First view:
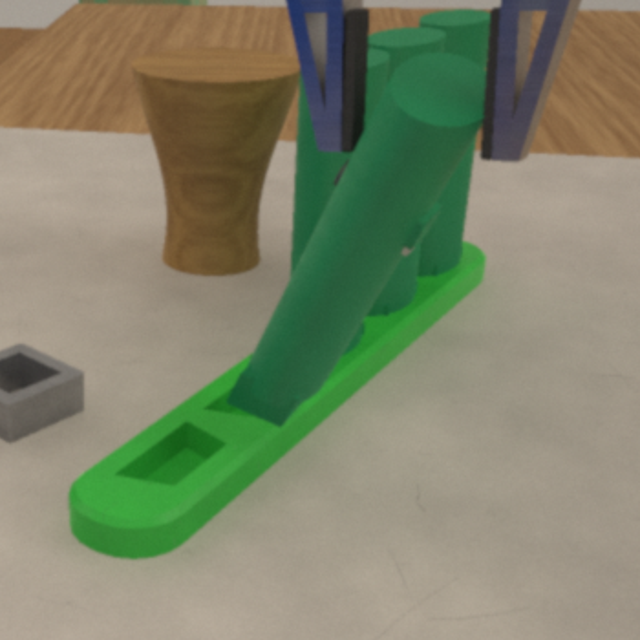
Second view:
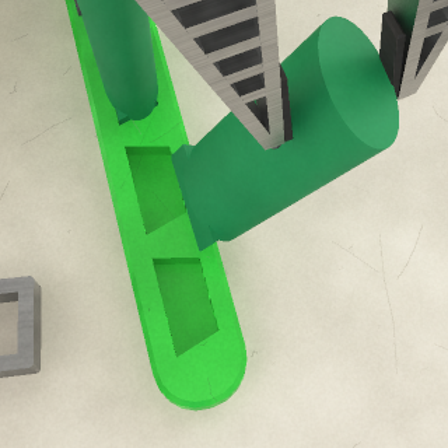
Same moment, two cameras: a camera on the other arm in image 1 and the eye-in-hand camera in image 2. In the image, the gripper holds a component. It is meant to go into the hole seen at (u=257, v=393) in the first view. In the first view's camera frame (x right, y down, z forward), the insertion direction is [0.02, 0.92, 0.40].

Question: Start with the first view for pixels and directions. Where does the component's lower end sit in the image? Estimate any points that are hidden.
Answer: [278, 388]
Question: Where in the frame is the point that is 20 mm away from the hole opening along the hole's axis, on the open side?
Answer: [261, 314]
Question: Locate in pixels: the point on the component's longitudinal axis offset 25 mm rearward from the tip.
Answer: [323, 306]
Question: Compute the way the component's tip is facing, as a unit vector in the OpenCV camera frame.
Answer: [-0.25, 0.71, 0.66]
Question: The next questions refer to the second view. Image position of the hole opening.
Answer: [156, 184]
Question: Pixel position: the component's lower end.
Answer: [203, 200]
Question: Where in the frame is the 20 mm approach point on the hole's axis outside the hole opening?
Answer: [151, 158]
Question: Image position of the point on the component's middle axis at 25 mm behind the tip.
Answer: [244, 169]
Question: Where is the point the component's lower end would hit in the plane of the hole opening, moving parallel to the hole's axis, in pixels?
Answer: [204, 210]
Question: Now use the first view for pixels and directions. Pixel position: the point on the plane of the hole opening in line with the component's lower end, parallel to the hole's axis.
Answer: [275, 426]
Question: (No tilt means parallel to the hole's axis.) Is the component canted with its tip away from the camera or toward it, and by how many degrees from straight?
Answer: Tip away from the camera, 17°
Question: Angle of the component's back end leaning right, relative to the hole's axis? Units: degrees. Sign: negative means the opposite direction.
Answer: 19
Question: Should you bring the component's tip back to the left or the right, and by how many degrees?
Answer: The right, 19°
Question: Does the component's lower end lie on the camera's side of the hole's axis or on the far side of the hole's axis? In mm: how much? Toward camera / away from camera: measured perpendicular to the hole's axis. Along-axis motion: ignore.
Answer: 15.2 mm to the camera's side
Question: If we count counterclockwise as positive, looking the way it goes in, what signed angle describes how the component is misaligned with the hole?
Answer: 4°
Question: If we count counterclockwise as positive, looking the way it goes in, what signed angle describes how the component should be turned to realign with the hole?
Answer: -4°
